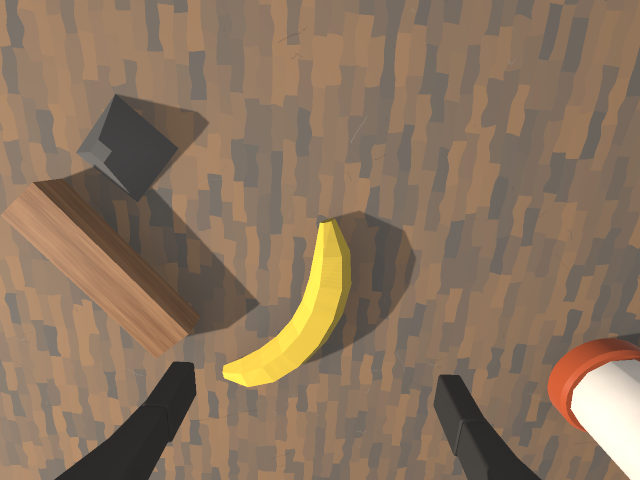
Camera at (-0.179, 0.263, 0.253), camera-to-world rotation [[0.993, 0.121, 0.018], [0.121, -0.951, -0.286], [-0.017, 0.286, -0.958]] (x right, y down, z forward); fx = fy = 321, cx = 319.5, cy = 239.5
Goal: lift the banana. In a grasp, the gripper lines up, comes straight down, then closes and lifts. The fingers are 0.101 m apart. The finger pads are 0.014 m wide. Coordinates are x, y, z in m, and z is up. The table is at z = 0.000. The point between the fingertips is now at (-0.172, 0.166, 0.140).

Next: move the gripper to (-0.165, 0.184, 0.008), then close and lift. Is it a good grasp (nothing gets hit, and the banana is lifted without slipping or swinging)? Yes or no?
Yes

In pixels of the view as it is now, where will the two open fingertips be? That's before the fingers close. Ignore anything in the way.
(268, 244) and (394, 250)
